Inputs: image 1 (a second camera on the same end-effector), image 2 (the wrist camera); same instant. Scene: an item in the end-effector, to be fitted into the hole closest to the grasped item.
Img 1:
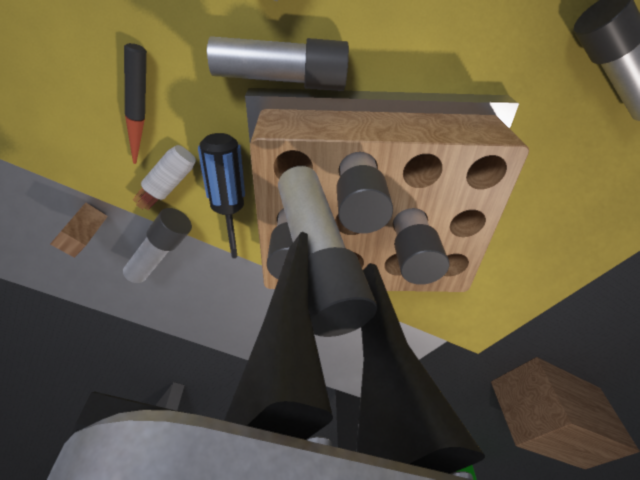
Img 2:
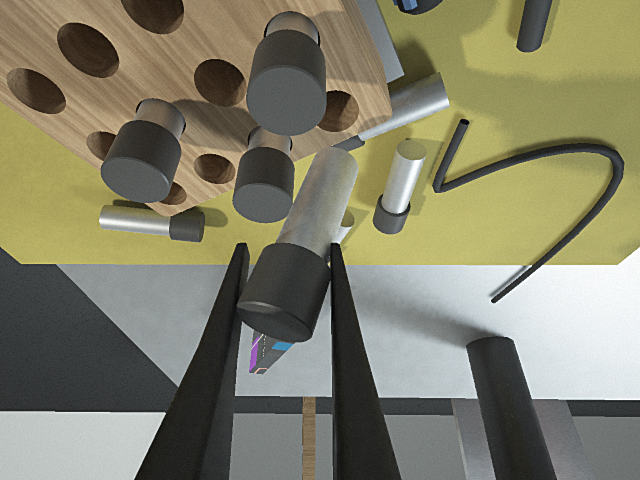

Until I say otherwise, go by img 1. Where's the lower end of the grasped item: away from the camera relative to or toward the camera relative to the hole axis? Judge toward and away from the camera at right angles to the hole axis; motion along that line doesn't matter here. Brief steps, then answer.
Img 1: leading end at [298, 183], hole at [293, 168]
Img 2: leading end at [335, 165], hole at [334, 112]
Let g be the gap along the axis, d the offset away from img 1's camera, and s the offset to the right in img 1
s ≈ 2.9 mm
In img 1 it looks 6.0 mm out along the axis: 0.49 g + 0.87 d - 0.01 s = 6.0
In img 2 it looks 19.7 mm out along the axis: 0.57 g - 0.77 d + 0.29 s = 19.7
Solving: g = 24.1 mm, d = -6.6 mm
Answer: toward
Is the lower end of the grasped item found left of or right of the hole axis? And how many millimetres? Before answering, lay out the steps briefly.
Leading end at [298, 183], hole at [293, 168]
Gap along the axis ≈ 24.1 mm
Pushed straight in, it lands at [300, 157]
Its miss has a component of 5.9 px right
Scale that way ≈ 2.04 px/mm
Offset = 5.9 / 2.04 = 2.9 mm
Answer: 2.9 mm right
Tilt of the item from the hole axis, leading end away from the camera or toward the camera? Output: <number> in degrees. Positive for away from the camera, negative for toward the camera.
-7
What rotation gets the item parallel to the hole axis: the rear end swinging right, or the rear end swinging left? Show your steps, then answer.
Leading end at [298, 183]
50 mm back along its center line: [328, 273]
If it were straight, that would be at [292, 262]
The difference has a component of 37.6 px right
At about 2.93 px/mm, that's 37.6 / 2.93 = 12.8 mm
Its rear end leans asin(12.8 / 50) = 15° that way, so its leading end points left
Answer: left
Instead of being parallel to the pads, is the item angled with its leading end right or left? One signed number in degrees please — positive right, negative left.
-17
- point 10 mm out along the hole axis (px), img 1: [292, 178]
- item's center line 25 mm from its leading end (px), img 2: [317, 213]
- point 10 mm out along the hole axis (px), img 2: [335, 127]
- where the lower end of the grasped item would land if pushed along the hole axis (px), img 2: [334, 126]
